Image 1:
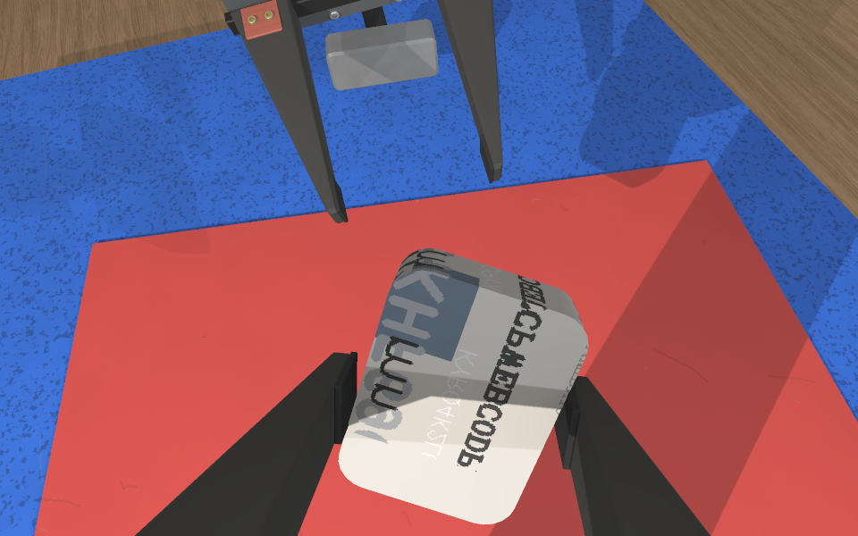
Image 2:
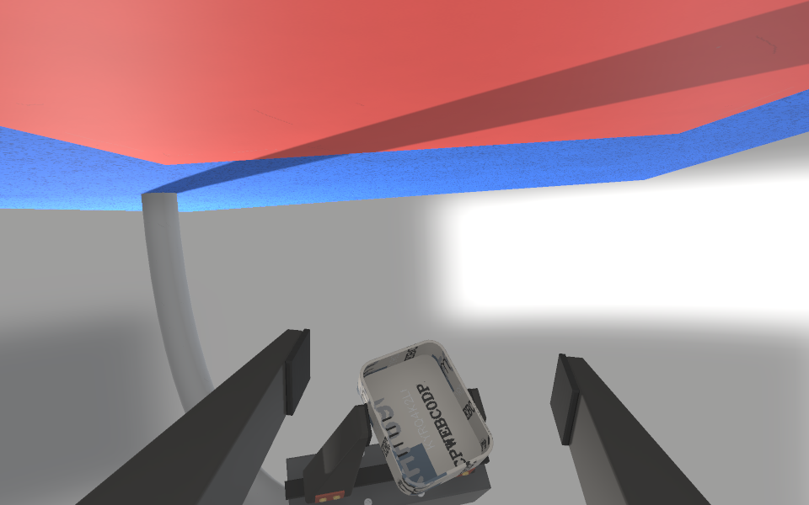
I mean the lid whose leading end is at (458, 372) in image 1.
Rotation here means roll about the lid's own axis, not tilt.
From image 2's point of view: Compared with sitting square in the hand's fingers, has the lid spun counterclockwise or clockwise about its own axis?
Counterclockwise

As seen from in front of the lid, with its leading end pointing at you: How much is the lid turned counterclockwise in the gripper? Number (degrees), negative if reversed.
14

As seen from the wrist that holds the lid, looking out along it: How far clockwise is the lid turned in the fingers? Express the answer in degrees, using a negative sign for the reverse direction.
14
